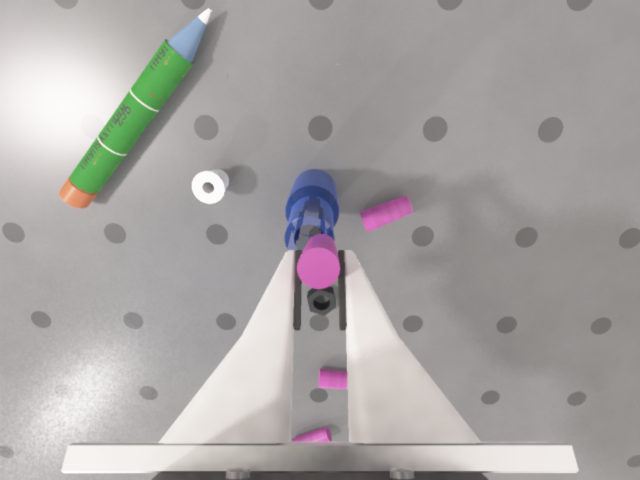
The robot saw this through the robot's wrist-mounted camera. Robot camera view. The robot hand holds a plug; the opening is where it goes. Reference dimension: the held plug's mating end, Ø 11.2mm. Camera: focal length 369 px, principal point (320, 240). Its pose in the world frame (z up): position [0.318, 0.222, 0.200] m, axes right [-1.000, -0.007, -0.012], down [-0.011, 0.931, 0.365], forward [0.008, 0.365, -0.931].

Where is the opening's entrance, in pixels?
(309, 239)
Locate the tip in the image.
(321, 247)
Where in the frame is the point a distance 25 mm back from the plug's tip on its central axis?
(318, 266)
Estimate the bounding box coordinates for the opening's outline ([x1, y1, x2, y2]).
[293, 224, 324, 253]
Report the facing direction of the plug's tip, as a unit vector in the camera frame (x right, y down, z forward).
[0.04, -0.19, 0.98]
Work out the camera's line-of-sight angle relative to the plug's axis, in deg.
12°
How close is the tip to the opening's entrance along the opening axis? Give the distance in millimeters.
8.2 mm
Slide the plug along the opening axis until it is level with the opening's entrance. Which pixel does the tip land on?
(321, 239)
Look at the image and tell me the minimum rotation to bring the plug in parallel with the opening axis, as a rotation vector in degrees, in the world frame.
[-10, -1, 0]
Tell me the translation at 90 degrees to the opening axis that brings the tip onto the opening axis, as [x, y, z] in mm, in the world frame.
[4.5, 0.2, 0.0]
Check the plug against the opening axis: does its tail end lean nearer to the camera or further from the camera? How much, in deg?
Nearer, 10°
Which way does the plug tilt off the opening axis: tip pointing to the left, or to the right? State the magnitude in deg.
Right, 2°
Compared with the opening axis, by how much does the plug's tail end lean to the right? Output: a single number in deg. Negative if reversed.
-2
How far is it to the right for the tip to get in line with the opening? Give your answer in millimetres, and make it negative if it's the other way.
-4.5
